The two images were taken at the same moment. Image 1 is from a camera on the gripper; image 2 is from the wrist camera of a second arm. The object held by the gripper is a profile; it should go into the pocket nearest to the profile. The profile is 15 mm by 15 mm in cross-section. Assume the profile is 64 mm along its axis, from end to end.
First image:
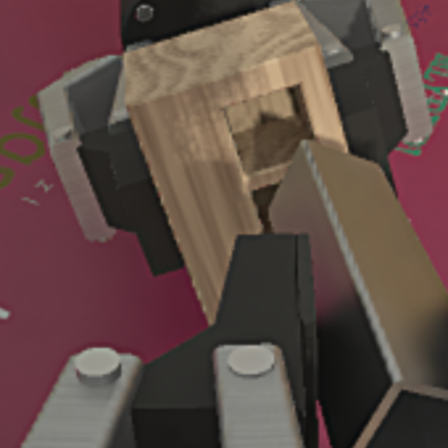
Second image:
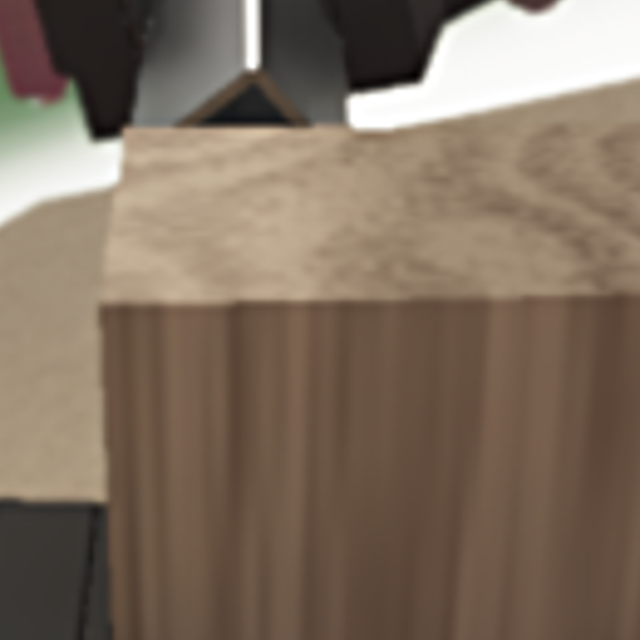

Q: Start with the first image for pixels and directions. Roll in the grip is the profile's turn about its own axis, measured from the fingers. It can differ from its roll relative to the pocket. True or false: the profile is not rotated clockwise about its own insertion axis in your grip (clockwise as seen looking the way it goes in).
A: False
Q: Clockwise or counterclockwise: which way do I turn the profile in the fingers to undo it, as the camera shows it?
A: counterclockwise
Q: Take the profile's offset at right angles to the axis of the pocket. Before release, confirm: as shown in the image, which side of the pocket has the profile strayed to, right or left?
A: Right
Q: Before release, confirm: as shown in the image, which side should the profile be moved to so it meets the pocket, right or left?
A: Left
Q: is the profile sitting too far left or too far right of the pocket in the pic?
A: too far right
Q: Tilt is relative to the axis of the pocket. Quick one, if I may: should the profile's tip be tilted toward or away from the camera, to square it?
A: Toward
